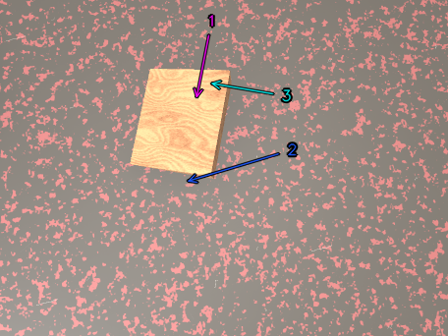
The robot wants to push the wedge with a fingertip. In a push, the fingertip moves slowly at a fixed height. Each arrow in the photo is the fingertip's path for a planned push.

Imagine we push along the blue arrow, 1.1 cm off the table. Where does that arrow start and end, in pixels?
From (278, 153) to (188, 180)

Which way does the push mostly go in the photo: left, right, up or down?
left

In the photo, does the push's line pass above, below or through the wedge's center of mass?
Below it

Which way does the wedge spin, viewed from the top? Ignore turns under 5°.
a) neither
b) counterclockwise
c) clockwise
c
